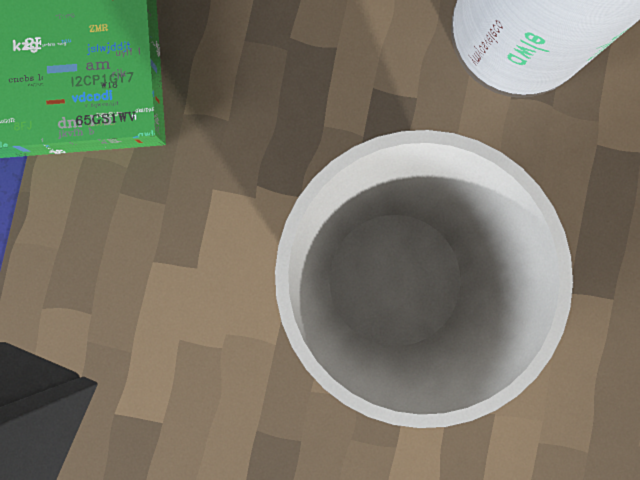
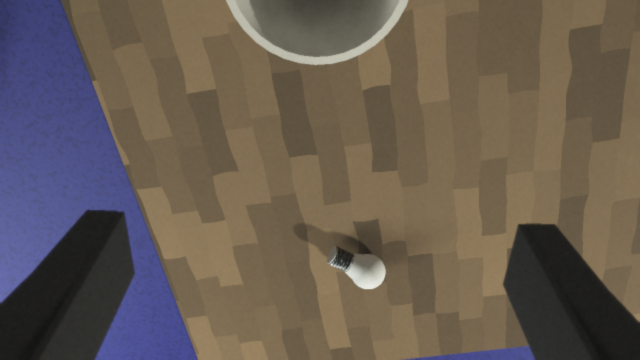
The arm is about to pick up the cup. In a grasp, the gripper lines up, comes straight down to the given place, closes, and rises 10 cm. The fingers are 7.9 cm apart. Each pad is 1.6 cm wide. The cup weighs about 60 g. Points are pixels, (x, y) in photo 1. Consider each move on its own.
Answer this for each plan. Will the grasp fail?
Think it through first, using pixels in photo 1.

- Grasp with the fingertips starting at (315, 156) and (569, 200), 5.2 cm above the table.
Way in: clear.
The fingers overlap it by 2.8 cm from their tips.
They meet a corner or a slope.
That's too steep for friction to hold.
Answer: Yes

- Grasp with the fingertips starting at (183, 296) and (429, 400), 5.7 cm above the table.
Way in: a finger hits the cup at (447, 410).
Answer: Yes
